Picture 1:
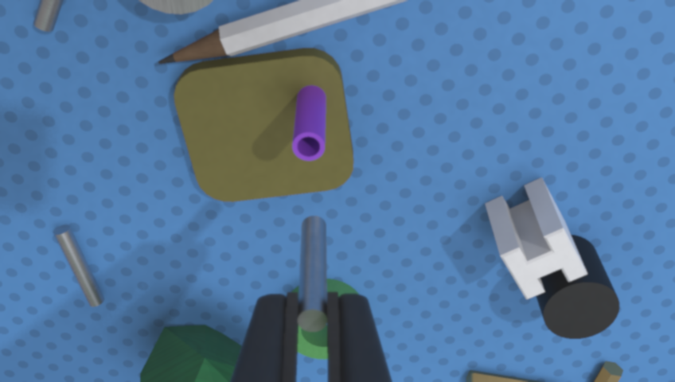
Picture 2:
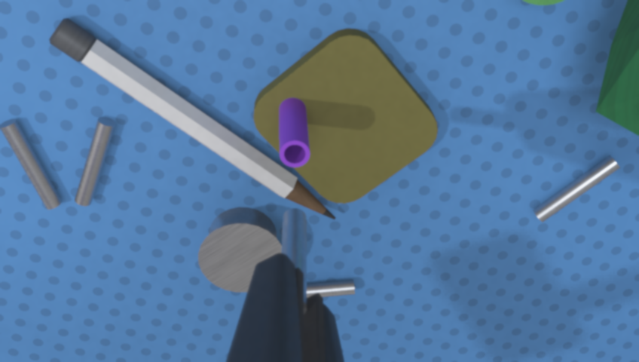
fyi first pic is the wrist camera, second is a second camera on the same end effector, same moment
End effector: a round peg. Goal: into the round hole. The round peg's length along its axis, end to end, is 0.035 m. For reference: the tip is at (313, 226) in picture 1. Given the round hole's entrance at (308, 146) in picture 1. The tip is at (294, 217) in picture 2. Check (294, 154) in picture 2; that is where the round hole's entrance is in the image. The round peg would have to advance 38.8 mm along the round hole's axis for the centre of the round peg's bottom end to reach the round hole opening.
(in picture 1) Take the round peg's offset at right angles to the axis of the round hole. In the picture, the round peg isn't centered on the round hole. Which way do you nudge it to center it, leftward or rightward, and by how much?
Leftward, 3 mm
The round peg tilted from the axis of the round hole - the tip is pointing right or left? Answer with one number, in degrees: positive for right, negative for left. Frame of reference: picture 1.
-1
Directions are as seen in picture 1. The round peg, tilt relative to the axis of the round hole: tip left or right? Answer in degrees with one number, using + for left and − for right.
1
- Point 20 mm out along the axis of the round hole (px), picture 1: (306, 183)
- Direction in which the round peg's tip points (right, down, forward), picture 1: [-0.02, -0.52, 0.85]
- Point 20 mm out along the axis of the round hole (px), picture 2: (296, 188)
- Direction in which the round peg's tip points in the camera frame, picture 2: [-0.02, -0.52, 0.85]
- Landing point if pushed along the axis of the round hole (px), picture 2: (291, 147)
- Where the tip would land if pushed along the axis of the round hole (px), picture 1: (317, 148)
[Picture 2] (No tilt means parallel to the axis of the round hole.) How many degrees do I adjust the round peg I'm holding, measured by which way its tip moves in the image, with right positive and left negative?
-2°
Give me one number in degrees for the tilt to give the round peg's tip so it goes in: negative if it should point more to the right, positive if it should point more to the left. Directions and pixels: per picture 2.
+2°
